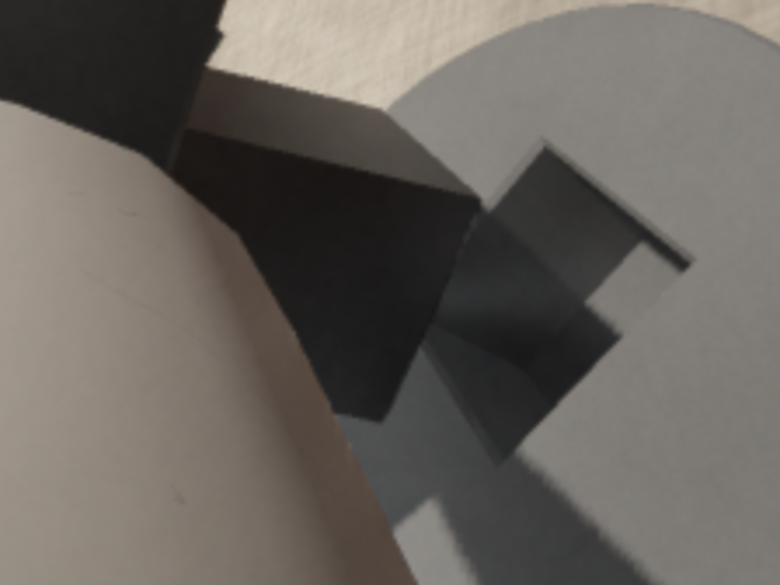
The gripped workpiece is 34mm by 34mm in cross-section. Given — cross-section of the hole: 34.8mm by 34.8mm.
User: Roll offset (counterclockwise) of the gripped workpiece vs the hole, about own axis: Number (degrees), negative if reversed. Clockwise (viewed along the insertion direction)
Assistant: 3
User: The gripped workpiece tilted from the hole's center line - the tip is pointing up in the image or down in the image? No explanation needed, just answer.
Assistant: Up
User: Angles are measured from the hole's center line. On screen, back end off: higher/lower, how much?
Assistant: Lower, 14°
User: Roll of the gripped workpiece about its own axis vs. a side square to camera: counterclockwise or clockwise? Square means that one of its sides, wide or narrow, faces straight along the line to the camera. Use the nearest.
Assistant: Clockwise
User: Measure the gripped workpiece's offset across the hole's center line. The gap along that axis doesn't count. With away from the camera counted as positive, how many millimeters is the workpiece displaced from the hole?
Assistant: 4.1 mm
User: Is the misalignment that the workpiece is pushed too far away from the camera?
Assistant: Yes
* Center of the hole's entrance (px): (520, 288)
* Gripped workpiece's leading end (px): (389, 255)
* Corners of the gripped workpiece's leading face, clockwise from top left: (388, 120), (482, 205), (390, 412), (319, 292)
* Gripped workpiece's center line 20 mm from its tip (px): (258, 225)
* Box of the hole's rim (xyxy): [402, 142, 685, 458]
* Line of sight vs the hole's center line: 51°
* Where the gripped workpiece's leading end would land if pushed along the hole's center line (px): (487, 306)
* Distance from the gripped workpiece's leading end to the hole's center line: 0.62 cm
